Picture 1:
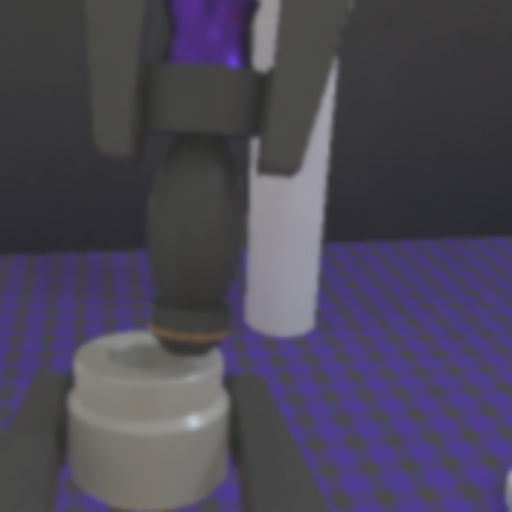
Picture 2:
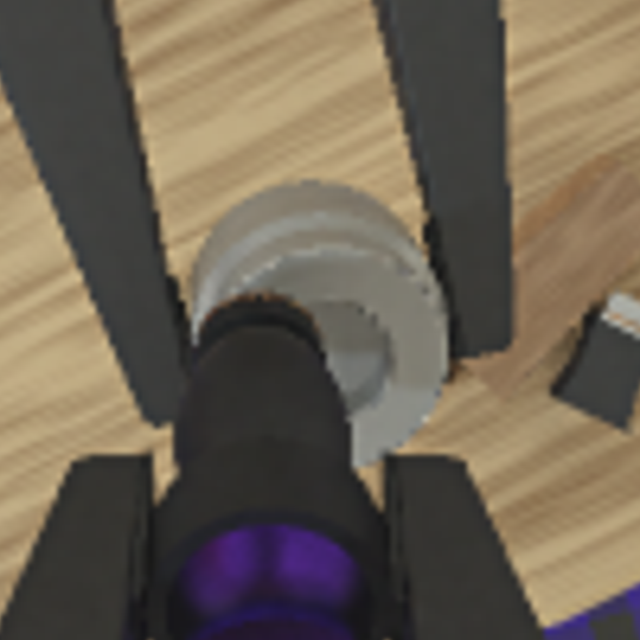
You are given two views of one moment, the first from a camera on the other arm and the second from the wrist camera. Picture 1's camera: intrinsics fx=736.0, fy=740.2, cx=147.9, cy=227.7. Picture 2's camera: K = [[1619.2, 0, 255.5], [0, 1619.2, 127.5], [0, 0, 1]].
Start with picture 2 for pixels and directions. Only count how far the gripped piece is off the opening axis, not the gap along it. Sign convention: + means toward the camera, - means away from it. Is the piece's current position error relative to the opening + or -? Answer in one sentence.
The error is +.
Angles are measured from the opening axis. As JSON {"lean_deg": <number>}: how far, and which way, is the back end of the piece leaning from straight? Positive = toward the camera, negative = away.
{"lean_deg": -5}
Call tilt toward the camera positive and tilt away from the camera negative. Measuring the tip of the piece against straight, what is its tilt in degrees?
+5°
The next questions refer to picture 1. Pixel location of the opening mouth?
(148, 354)
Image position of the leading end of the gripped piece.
(186, 351)
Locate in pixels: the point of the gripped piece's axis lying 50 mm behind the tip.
(205, 84)
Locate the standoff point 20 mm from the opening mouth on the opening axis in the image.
(148, 256)
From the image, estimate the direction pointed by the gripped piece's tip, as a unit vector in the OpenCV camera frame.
[-0.07, 0.99, 0.09]
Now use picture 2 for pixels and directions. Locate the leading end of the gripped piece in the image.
(258, 334)
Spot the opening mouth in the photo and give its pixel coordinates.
(327, 363)
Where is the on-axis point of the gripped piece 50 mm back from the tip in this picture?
(269, 597)
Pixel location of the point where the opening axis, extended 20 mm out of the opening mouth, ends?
(347, 435)
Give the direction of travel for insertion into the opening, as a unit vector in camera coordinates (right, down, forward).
[-0.06, -0.25, 0.97]
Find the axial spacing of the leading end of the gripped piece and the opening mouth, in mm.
3 mm
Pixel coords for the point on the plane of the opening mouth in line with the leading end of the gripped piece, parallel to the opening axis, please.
(256, 325)
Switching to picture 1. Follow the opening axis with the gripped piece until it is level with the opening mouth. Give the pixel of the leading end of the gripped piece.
(186, 367)
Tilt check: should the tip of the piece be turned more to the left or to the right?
right
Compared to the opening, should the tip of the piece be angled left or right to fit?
Right.
